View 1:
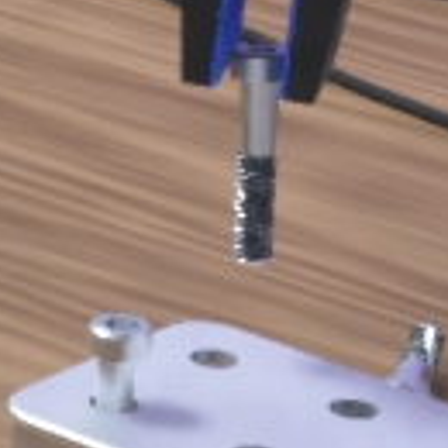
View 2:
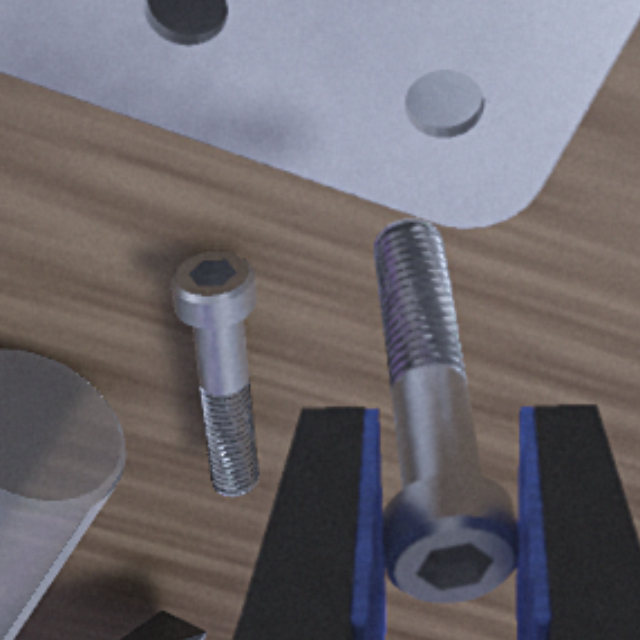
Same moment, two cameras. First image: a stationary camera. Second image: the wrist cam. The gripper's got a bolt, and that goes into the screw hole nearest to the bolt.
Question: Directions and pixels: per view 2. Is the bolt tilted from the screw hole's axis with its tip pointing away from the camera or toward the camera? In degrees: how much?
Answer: Toward, 6.5 degrees

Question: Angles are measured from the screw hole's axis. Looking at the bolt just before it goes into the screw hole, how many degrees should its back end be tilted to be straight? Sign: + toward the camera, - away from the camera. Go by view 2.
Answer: +6.5°

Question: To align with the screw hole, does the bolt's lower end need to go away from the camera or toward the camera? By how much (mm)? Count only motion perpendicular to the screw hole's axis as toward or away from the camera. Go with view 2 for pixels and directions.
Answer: Toward, 4 mm

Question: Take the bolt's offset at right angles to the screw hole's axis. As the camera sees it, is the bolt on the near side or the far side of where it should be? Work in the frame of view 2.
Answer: the far side

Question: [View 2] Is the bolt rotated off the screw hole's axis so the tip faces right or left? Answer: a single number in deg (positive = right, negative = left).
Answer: -4.8

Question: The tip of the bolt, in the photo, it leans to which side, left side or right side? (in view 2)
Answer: left

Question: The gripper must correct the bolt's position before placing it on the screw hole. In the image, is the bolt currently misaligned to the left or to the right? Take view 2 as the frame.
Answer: To the left
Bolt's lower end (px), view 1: [253, 259]
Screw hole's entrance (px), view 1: [214, 358]
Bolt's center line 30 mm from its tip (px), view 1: [261, 60]
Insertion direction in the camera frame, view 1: [-0.06, 0.92, 0.39]
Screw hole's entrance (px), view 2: [444, 104]
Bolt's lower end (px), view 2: [407, 242]
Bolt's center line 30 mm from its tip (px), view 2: [451, 546]
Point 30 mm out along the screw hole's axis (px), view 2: [458, 316]
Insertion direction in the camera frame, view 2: [-0.04, -0.49, 0.87]
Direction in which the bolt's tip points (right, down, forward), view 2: [-0.13, -0.58, 0.80]
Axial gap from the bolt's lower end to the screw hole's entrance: 15 mm
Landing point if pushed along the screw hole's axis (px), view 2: [406, 144]
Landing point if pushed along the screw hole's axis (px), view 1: [243, 352]

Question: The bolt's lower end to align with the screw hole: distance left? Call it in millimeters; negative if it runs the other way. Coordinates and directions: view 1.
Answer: 4

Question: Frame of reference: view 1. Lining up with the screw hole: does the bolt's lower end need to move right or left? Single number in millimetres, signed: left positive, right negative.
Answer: 4

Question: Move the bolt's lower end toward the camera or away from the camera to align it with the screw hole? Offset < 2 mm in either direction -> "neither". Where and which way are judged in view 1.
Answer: Toward

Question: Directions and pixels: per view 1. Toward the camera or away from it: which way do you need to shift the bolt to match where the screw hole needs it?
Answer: Toward
